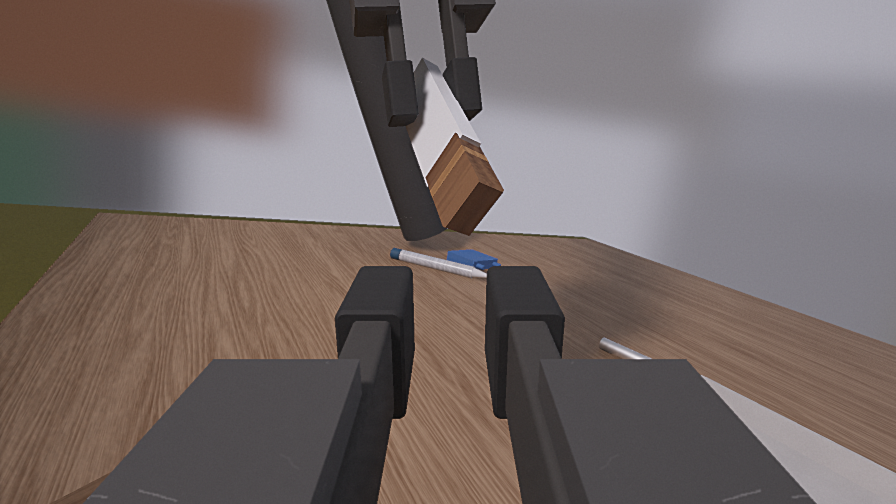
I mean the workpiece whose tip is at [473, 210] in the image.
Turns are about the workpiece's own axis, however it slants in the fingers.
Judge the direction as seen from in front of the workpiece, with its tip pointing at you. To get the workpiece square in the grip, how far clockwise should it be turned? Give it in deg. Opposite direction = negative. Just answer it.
-31
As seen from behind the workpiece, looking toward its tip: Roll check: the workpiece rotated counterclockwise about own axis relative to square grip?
Yes
